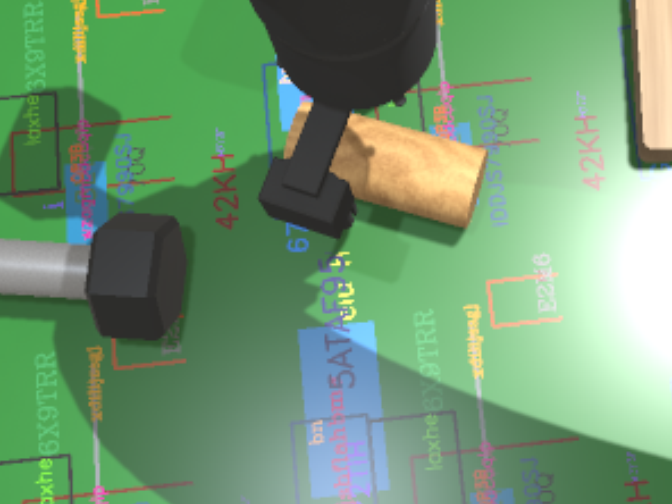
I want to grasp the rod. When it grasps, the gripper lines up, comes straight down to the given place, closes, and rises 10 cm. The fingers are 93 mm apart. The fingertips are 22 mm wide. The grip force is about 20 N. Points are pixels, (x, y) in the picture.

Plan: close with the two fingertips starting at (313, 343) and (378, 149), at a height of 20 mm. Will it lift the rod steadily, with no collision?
No
